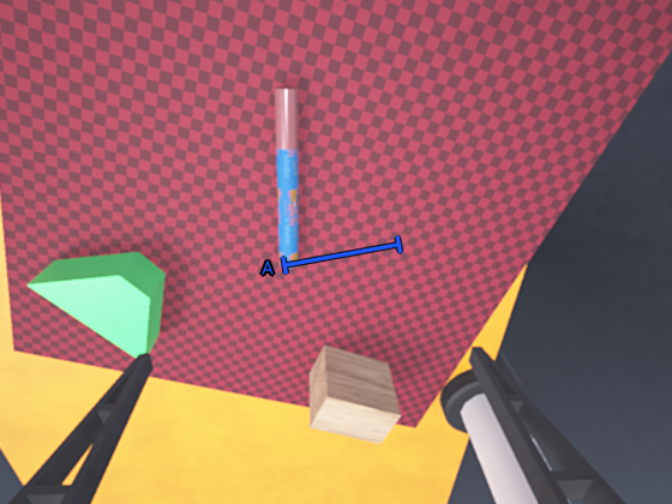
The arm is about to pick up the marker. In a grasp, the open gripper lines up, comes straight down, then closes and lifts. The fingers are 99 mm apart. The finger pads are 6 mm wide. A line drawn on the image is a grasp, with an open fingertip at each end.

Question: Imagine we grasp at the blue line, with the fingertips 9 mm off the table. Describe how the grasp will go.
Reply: A finger hits the marker on the way in.
